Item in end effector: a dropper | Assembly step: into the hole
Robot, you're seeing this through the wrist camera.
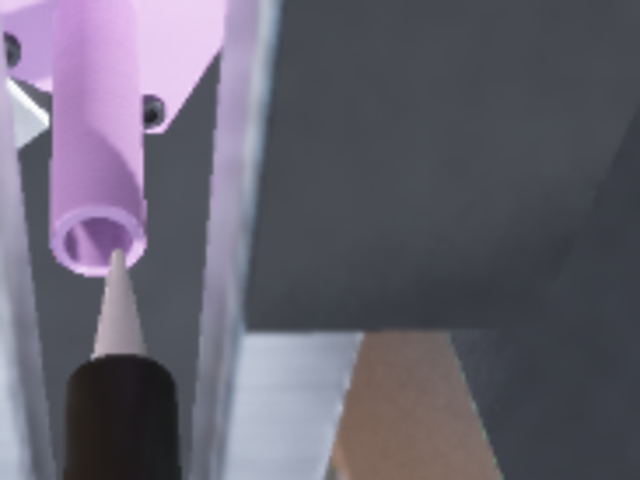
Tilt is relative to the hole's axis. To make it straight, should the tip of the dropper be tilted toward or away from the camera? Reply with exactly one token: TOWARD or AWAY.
TOWARD
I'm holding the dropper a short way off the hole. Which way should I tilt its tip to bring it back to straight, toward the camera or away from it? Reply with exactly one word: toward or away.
toward
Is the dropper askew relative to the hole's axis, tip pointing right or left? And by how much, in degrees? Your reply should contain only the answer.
0°
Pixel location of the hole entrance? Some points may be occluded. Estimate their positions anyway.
[98, 243]
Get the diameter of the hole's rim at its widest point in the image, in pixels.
69 px
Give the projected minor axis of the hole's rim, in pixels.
51 px
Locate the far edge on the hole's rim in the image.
[98, 268]
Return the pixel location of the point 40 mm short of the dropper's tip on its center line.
[121, 446]
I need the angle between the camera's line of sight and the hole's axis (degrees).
45°
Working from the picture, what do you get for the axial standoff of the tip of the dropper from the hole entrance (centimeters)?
0.19 cm
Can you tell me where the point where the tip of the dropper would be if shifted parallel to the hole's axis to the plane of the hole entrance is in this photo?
[117, 245]
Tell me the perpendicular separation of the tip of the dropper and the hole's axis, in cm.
0.31 cm
